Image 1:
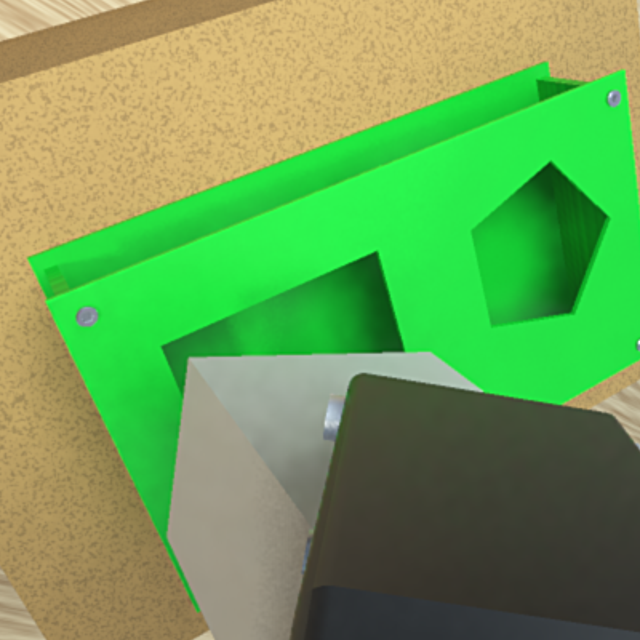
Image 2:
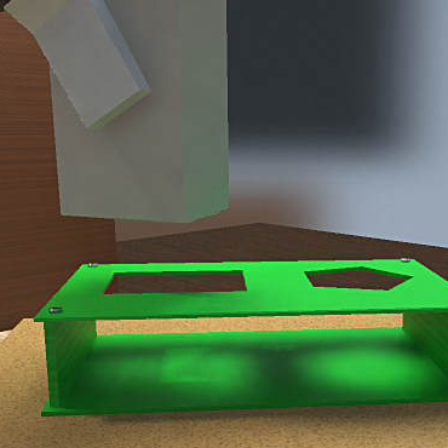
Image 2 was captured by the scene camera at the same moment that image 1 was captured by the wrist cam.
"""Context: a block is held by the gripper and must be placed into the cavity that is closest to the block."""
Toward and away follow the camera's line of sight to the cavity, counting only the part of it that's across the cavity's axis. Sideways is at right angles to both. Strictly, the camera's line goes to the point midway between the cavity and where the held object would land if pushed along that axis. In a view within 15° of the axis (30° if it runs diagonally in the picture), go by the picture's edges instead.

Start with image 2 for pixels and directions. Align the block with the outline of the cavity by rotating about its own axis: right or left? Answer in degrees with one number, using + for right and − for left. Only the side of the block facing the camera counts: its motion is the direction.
26
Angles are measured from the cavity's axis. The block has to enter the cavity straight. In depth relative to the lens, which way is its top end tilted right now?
Toward the lens
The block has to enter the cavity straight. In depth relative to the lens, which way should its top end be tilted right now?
Away from the lens
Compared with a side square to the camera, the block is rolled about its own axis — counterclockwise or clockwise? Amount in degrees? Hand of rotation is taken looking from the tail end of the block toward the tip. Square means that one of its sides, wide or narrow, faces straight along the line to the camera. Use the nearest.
clockwise, 31°
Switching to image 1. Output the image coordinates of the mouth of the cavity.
(299,368)
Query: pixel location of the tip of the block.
(304,438)
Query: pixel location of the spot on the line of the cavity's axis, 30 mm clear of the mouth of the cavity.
(357,424)
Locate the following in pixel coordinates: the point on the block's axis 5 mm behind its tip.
(314,451)
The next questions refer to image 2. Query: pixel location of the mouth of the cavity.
(177,281)
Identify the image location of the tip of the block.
(147,212)
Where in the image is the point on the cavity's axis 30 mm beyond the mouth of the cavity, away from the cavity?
(174,201)
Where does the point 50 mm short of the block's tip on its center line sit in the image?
(141,69)
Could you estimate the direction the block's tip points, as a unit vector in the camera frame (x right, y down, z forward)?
[-0.01, 0.96, 0.27]
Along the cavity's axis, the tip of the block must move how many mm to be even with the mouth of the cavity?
26.1 mm
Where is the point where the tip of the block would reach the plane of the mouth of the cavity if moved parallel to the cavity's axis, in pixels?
(150,281)
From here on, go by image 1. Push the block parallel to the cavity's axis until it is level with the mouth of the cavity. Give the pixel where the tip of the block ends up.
(259,386)
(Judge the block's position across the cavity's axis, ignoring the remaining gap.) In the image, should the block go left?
No
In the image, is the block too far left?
Yes
